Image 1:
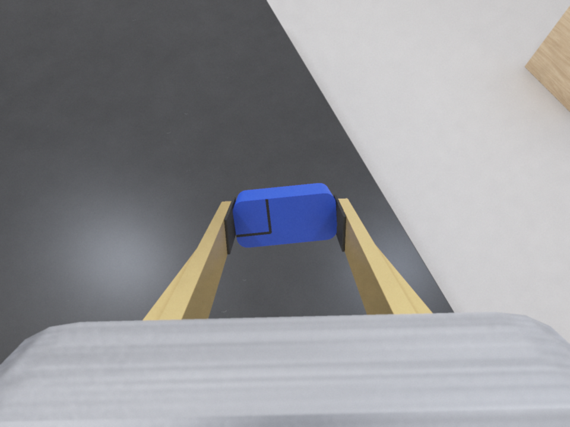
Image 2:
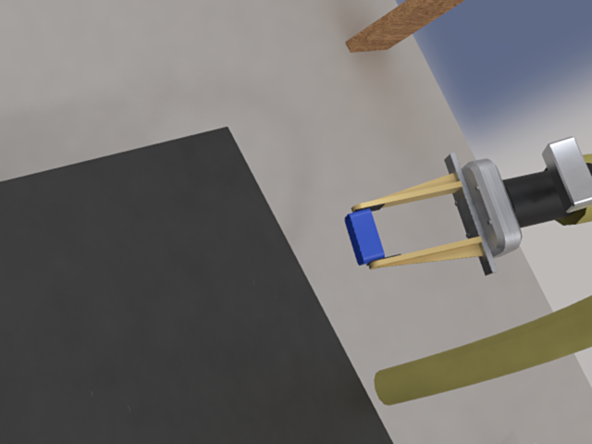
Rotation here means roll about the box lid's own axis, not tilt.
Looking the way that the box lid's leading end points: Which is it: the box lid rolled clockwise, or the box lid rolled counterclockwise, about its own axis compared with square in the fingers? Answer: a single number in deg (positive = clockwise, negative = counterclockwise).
-4.0

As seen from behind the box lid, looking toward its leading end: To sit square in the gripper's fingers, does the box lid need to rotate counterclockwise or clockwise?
Clockwise

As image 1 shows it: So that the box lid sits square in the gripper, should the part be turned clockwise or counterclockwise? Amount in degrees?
Clockwise, 4.0°

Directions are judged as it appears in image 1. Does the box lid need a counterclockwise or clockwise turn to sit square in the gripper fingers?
Clockwise
